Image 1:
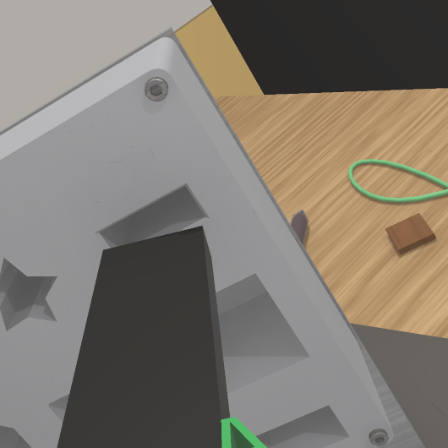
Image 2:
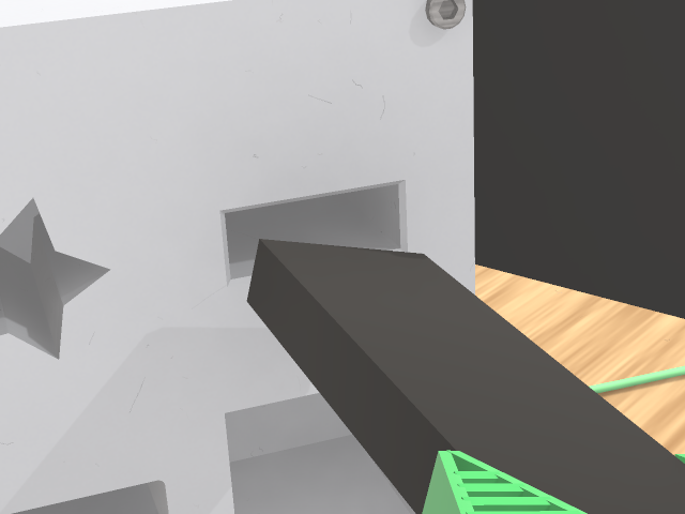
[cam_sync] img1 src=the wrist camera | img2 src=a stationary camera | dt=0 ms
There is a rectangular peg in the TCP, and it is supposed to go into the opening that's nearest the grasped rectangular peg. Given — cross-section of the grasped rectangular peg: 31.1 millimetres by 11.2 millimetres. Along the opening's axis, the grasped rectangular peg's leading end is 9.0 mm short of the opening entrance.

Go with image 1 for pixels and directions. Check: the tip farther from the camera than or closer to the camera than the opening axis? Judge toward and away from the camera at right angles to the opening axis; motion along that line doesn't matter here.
farther
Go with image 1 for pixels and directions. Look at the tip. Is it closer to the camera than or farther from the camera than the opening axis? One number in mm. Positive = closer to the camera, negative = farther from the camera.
-3.5
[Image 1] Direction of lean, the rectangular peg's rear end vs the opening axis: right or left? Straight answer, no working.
right
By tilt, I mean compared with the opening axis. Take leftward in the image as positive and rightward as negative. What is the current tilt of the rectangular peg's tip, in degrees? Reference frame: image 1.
2°
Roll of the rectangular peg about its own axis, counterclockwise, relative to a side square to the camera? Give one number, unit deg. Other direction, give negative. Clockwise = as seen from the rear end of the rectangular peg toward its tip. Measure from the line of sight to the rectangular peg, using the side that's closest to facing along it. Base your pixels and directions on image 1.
19
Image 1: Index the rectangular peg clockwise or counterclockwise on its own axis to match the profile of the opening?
counterclockwise
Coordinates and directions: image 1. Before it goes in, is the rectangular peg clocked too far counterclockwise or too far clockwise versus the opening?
clockwise
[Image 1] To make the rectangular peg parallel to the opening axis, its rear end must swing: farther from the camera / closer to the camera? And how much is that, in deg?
2° farther
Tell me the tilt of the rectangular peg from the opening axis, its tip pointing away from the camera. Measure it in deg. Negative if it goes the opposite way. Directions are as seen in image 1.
2
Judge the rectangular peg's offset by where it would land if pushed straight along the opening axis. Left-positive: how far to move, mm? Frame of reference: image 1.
2.8 mm
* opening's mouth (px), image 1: (151, 226)
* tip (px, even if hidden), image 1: (157, 251)
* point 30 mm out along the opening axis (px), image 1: (144, 280)
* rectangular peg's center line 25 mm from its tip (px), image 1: (154, 299)
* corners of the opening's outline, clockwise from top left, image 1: (98, 234), (185, 187), (205, 218), (120, 263)
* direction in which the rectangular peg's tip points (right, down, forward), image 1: [-0.02, -0.35, 0.94]
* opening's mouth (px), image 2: (317, 233)
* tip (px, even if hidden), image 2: (334, 274)
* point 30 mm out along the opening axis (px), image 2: (376, 297)
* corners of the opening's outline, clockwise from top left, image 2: (225, 215), (400, 185), (402, 250), (232, 281)
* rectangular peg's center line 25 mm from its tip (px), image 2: (392, 331)
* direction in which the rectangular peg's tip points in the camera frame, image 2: [-0.37, -0.34, 0.87]
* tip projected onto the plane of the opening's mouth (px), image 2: (318, 256)
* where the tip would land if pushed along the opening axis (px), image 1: (159, 236)
